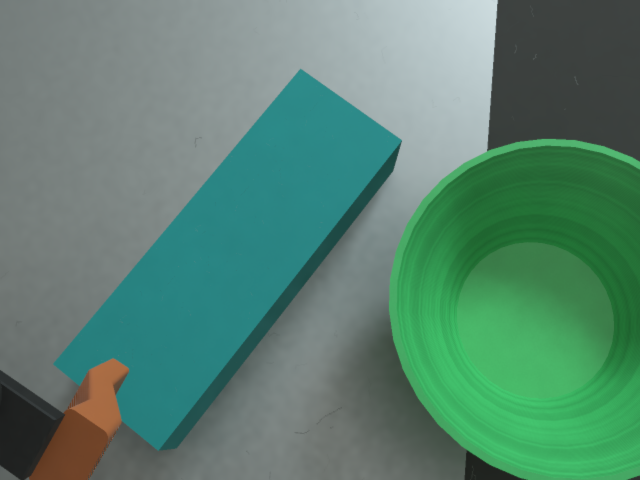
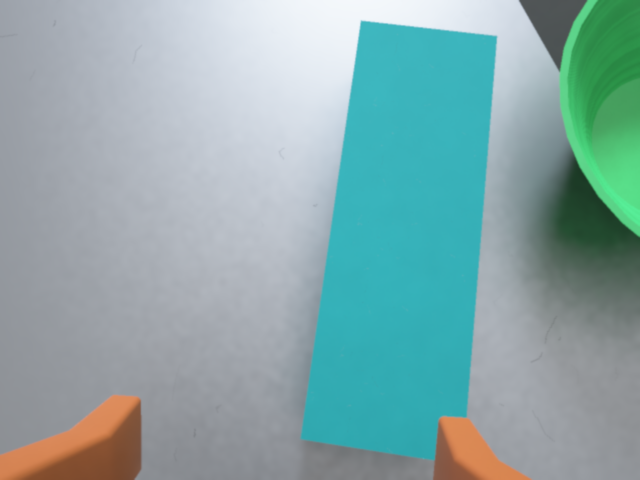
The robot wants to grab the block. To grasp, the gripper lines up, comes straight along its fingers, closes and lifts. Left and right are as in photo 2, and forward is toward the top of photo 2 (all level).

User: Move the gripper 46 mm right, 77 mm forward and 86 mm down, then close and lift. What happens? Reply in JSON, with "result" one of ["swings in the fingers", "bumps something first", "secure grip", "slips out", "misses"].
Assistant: {"result": "secure grip"}
